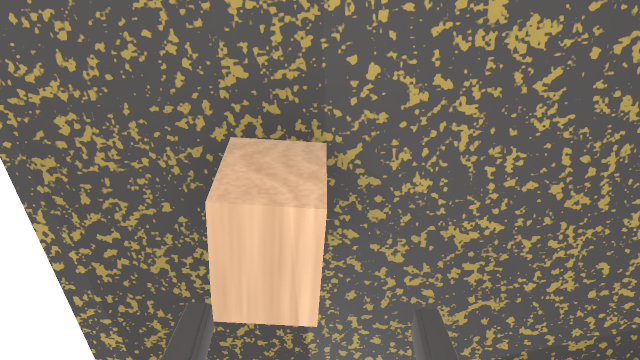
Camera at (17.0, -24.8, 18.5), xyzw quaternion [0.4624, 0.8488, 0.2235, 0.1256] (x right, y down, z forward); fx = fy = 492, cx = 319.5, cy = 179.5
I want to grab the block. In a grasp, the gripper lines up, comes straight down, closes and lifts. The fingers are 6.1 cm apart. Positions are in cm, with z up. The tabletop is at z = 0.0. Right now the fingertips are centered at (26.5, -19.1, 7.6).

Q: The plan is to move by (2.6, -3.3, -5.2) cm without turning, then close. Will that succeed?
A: No

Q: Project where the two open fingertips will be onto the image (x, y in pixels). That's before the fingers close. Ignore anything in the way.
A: (135, 227) and (288, 232)

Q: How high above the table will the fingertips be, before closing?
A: 2.4 cm

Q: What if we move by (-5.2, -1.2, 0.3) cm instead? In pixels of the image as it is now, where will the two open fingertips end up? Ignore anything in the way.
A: (260, 174) and (503, 181)

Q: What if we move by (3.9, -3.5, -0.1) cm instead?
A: (59, 344) and (249, 349)

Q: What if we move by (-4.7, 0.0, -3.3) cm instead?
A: (298, 150) and (486, 156)

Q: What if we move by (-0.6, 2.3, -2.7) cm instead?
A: (293, 275) and (462, 280)

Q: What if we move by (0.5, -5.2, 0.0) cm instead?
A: (39, 253) and (255, 259)
